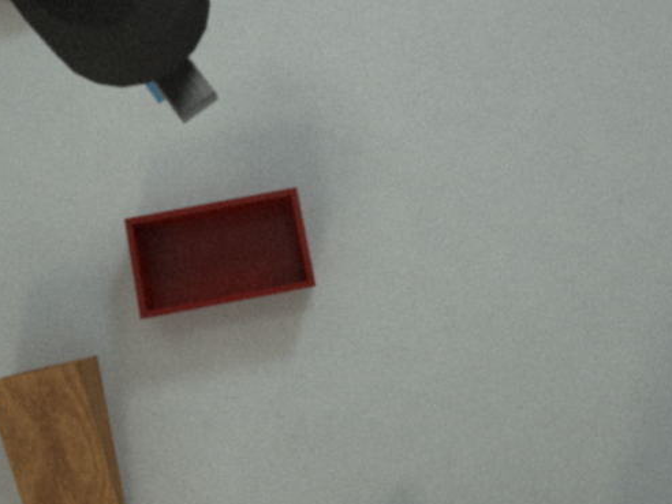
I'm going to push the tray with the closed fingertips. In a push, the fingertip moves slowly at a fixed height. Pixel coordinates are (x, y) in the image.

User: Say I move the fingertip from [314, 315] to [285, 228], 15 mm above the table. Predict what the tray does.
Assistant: It slides, and turns counterclockwise by about 35° (seen from above).
